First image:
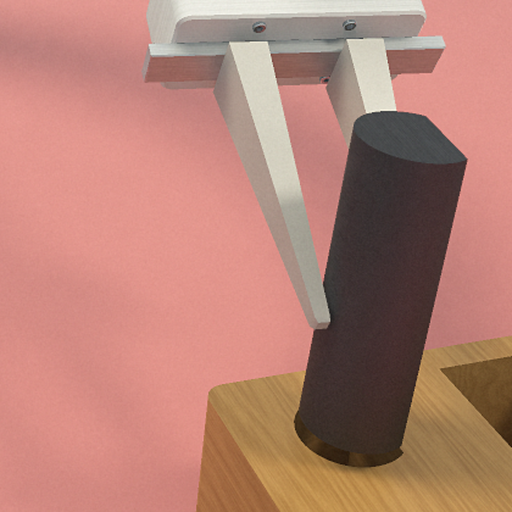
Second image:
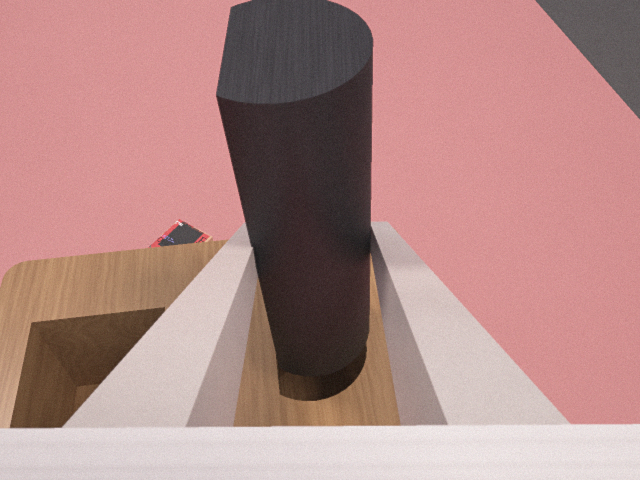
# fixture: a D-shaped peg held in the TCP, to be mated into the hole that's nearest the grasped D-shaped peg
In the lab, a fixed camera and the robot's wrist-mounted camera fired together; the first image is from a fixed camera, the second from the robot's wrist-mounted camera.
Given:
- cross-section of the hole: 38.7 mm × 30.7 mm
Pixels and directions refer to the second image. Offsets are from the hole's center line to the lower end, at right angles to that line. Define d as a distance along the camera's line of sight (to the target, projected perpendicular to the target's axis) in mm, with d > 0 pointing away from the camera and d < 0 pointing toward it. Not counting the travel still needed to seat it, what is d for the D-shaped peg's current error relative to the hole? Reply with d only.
3.8
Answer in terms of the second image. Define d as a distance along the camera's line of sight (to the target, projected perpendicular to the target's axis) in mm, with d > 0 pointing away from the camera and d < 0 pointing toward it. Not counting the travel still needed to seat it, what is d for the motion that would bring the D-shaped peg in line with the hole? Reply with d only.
-3.8
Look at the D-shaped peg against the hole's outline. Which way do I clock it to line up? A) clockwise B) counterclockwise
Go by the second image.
B
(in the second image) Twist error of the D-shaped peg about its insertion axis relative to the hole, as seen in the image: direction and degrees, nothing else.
clockwise 7°
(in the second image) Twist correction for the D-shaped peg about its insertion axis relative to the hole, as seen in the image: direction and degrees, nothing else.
counterclockwise 7°
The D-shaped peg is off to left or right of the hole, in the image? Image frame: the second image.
Right
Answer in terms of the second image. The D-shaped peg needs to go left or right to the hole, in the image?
Left
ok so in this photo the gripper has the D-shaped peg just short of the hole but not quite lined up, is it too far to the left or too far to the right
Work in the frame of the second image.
too far to the right
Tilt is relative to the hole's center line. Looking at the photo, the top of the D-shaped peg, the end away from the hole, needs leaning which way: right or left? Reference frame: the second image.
right
